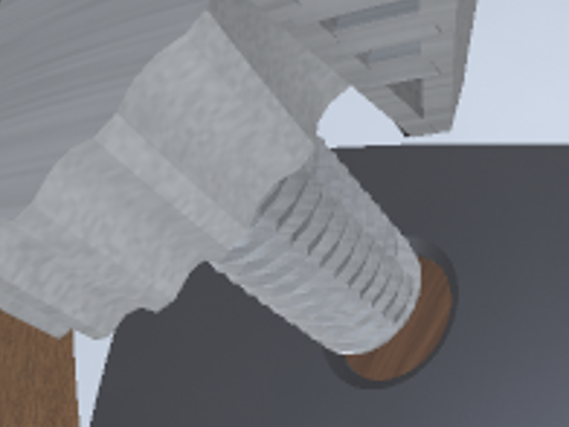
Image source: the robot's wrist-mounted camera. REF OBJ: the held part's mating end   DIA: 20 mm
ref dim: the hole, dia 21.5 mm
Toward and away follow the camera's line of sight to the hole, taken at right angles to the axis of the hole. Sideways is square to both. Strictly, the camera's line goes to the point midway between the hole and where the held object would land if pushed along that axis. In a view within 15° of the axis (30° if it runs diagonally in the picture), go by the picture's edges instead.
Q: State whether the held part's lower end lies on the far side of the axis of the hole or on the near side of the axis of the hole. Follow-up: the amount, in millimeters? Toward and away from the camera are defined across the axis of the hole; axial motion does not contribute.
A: 0 mm
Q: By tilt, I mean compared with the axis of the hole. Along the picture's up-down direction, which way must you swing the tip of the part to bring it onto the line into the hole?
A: Upward
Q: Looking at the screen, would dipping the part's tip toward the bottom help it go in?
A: No
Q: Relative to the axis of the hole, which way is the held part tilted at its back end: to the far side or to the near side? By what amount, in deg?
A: 1.2° to the near side
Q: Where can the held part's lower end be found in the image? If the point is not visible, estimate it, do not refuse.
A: (365, 294)
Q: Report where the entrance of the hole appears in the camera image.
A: (386, 310)
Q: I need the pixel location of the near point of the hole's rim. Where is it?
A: (429, 344)
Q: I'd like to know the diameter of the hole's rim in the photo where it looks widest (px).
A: 139
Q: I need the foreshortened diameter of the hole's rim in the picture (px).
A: 104
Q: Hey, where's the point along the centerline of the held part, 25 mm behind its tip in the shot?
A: (275, 211)
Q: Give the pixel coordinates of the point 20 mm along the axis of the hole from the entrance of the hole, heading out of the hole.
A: (317, 255)
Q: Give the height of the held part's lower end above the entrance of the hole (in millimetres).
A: 6
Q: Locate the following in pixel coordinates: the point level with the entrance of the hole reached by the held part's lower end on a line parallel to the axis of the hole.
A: (385, 310)
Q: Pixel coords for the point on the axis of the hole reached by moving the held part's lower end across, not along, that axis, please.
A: (366, 294)
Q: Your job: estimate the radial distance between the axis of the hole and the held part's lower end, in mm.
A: 0
